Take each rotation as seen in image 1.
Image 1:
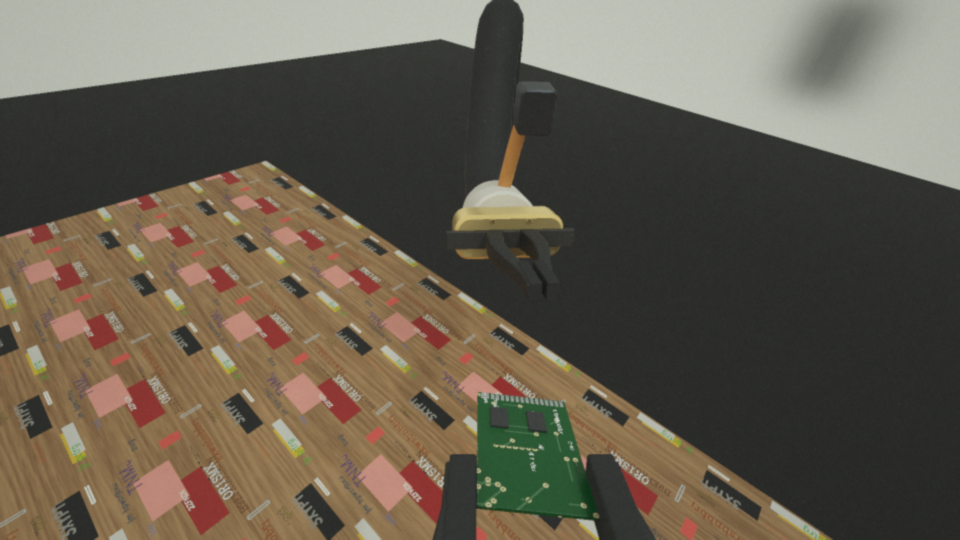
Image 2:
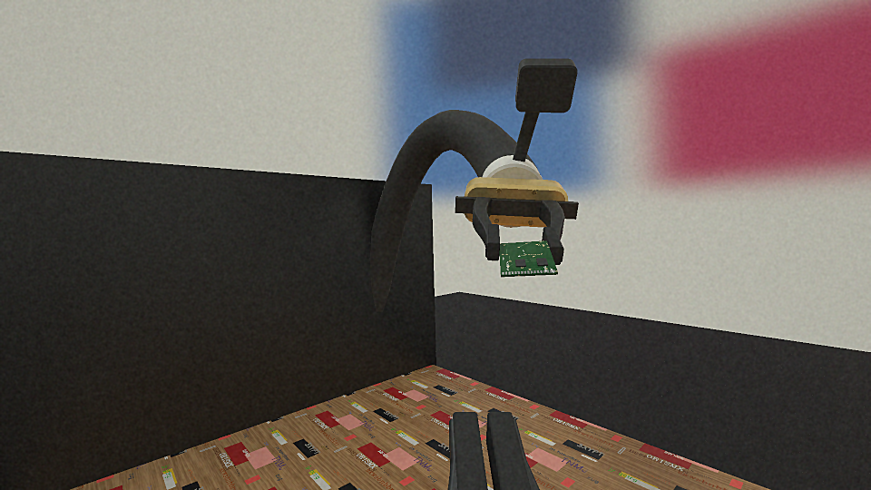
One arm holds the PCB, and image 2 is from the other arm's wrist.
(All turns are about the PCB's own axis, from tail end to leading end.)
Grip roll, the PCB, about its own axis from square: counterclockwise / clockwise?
clockwise
